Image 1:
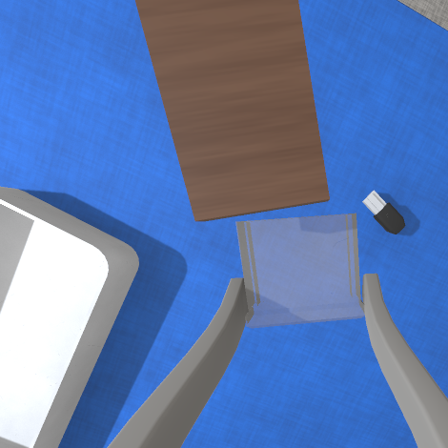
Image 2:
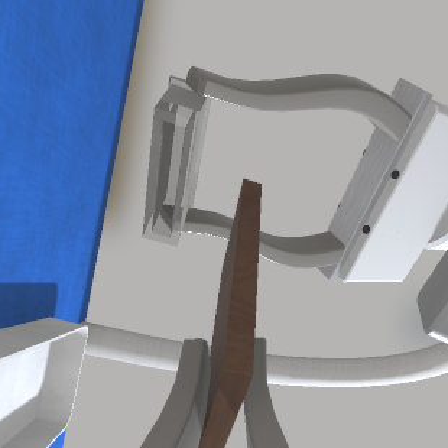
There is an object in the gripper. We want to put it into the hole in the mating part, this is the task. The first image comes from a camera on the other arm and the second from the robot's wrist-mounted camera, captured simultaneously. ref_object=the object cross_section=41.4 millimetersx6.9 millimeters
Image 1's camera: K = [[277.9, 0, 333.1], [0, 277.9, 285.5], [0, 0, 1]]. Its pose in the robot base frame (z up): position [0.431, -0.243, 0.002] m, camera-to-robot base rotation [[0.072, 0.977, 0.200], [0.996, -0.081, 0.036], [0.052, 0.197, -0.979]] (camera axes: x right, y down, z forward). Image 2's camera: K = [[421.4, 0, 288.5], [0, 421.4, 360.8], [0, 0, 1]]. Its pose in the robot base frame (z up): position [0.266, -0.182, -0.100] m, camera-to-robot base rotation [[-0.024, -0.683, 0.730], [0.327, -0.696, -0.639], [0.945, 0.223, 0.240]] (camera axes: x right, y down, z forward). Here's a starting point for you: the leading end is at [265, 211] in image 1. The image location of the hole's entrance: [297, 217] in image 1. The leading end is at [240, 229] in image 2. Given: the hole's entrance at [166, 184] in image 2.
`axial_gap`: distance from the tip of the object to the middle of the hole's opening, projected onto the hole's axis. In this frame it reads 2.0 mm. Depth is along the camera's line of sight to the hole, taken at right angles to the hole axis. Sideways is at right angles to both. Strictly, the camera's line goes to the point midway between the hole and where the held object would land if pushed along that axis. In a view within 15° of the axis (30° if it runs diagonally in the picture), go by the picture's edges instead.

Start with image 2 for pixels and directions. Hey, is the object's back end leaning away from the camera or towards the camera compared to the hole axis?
Away

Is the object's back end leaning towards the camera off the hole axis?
No

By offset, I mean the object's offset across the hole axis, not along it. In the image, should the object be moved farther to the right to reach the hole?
No

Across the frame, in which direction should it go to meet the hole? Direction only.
left

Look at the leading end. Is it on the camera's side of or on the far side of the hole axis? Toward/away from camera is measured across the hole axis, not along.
Far side

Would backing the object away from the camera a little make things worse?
Yes

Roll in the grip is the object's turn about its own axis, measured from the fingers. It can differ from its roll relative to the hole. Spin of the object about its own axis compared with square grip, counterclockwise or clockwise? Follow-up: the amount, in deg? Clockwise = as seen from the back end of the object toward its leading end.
16.1° clockwise
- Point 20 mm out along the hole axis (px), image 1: [292, 167]
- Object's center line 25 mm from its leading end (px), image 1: [246, 124]
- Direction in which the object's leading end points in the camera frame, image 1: [0.16, 0.96, 0.23]
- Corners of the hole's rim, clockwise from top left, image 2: [163, 121], [185, 128], [169, 237], [151, 232]
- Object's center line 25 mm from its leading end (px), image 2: [236, 267]
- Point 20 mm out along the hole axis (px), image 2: [157, 207]
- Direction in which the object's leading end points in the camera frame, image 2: [-0.02, -0.75, 0.66]
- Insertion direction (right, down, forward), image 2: [-0.04, -0.69, 0.72]
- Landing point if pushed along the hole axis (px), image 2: [240, 227]
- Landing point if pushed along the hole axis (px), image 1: [265, 217]
